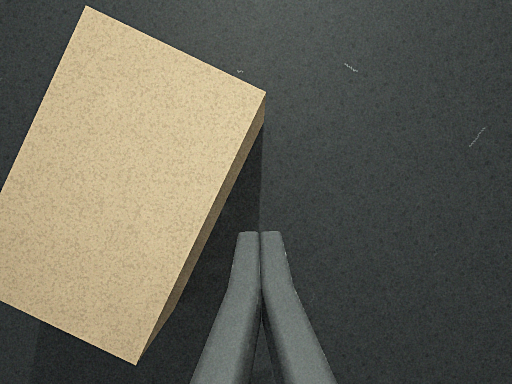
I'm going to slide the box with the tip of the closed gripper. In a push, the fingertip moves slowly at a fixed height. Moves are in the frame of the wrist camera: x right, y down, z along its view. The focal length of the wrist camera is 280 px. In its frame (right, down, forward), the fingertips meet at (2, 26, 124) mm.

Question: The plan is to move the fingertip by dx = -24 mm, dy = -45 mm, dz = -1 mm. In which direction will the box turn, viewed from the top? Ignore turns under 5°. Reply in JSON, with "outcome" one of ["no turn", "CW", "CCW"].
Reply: {"outcome": "CCW"}

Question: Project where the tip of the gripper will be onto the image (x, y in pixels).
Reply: (205, 148)

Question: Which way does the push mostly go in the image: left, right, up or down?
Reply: up

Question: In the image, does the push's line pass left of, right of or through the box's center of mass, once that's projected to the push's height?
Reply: Right of it
